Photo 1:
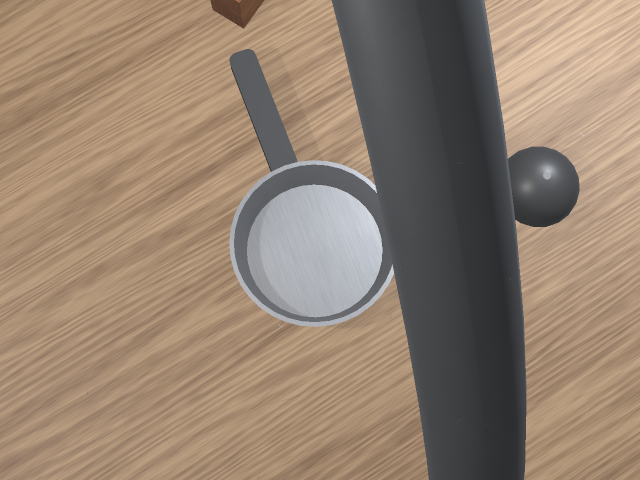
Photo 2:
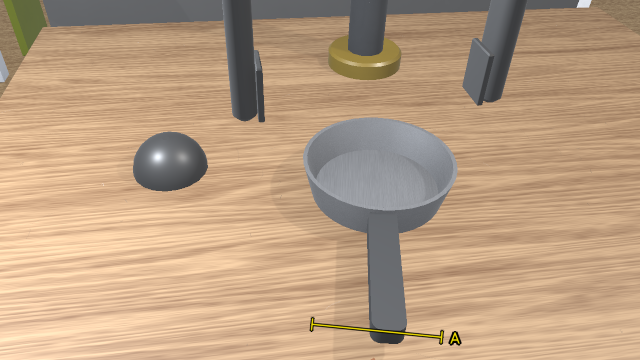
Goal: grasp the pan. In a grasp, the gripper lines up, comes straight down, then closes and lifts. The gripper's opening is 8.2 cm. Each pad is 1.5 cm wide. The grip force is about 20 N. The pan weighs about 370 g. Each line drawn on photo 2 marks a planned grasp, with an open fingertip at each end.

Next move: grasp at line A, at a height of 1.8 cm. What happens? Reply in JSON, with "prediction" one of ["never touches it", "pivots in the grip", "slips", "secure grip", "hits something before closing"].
{"prediction": "pivots in the grip"}
